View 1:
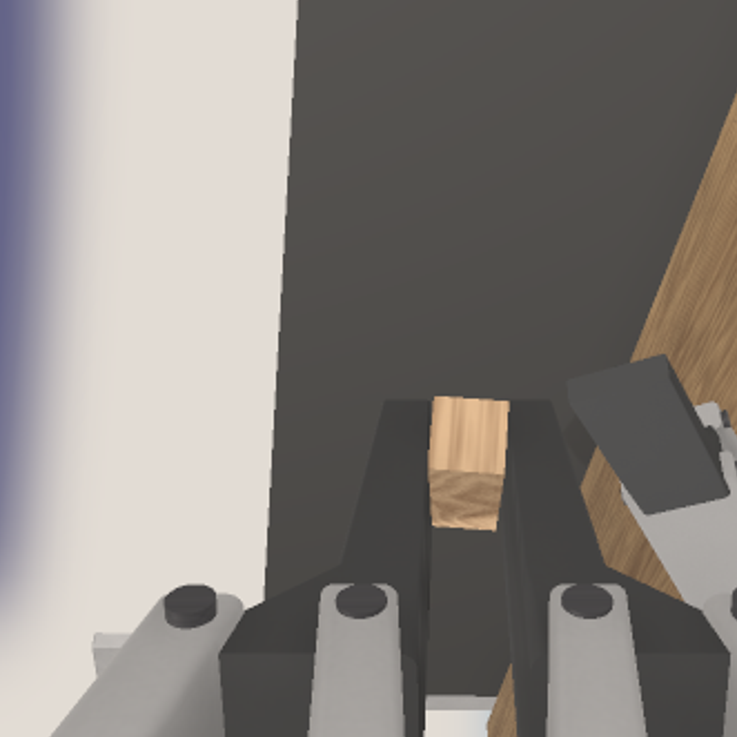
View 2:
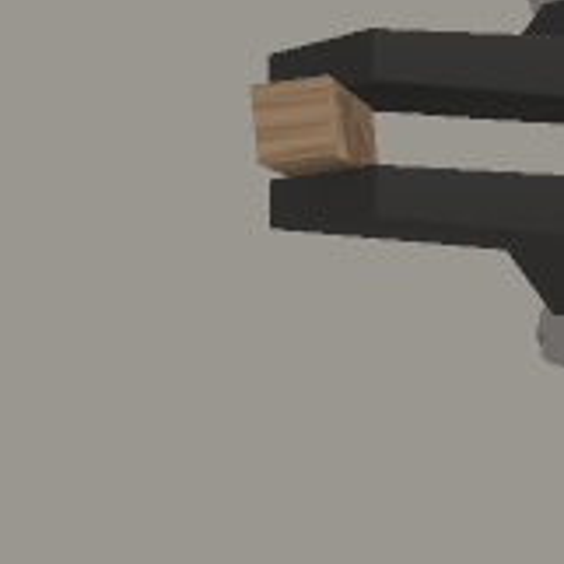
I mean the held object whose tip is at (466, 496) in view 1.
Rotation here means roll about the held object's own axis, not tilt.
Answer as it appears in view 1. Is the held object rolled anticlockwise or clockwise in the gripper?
Clockwise
